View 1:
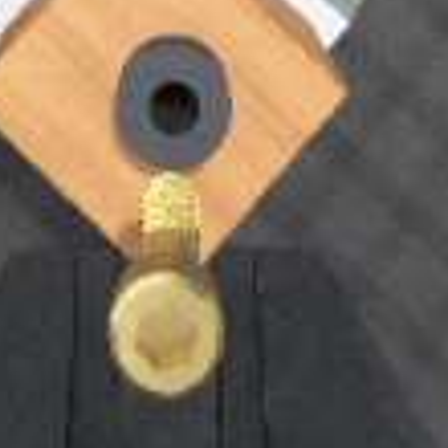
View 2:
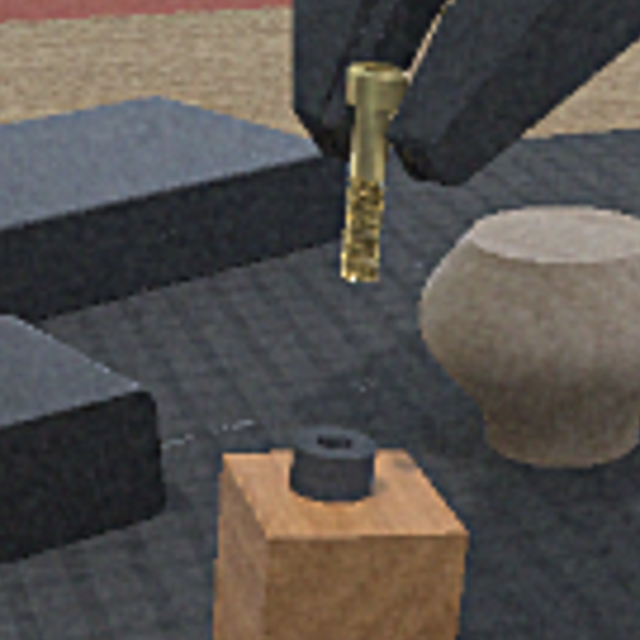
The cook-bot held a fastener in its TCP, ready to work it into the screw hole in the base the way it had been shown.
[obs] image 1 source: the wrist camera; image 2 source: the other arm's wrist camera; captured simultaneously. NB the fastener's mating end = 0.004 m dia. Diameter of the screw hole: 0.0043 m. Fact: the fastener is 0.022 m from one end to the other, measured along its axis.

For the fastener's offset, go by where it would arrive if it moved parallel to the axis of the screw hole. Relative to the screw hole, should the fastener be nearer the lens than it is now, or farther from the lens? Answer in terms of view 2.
Nearer
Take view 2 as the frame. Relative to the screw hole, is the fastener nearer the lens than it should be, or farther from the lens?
Farther
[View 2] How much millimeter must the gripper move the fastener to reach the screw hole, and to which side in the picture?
1.1 mm to the left
